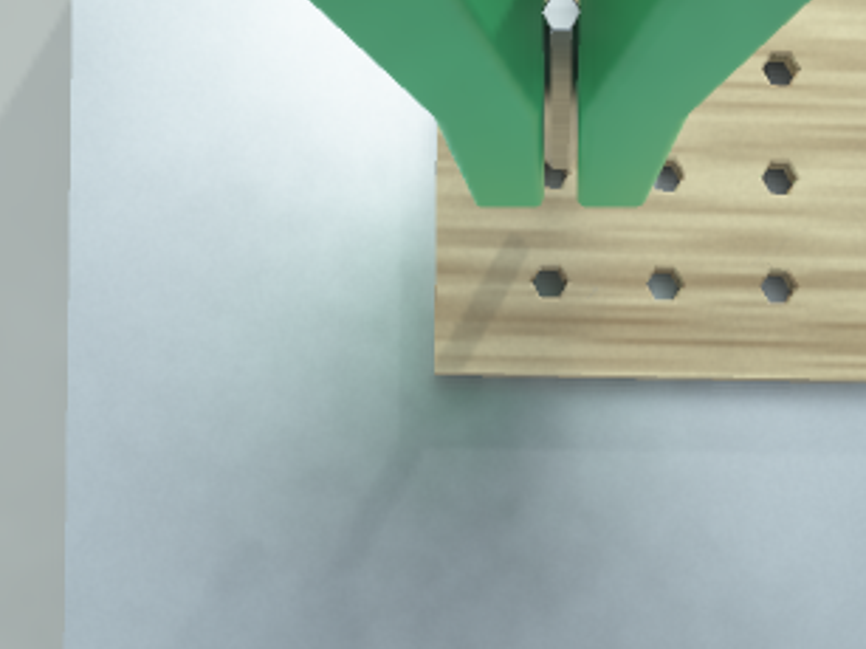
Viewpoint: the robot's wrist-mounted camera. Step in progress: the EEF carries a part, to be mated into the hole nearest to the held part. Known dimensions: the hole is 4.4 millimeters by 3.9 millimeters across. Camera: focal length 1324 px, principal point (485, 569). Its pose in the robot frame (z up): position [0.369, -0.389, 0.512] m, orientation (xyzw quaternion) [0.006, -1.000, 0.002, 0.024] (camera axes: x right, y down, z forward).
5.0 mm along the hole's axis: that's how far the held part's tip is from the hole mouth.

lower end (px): (560, 156)
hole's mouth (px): (551, 171)
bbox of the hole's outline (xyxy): [534, 156, 568, 187]
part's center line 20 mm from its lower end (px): (560, 95)
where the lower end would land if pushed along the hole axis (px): (556, 169)
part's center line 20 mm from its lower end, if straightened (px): (580, 95)
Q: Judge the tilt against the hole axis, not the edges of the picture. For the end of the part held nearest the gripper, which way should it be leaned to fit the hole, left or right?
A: right
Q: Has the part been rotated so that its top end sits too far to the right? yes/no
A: no
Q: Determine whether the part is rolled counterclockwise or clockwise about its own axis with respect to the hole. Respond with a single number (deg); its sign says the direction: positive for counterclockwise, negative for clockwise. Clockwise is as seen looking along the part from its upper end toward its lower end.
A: 0
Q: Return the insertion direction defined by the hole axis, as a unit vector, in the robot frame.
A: [0.00, 0.00, -1.00]
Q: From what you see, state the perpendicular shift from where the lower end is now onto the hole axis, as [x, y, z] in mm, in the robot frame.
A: [0.6, 0.3, 0.0]
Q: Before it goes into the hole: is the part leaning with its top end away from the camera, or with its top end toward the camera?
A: toward
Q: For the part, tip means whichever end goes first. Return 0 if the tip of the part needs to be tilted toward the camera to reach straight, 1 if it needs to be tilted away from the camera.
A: 0
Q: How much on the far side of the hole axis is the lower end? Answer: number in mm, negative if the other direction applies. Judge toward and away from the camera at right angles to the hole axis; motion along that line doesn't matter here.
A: 0.5
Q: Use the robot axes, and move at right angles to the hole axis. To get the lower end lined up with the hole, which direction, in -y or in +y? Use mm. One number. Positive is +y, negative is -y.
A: 0.3
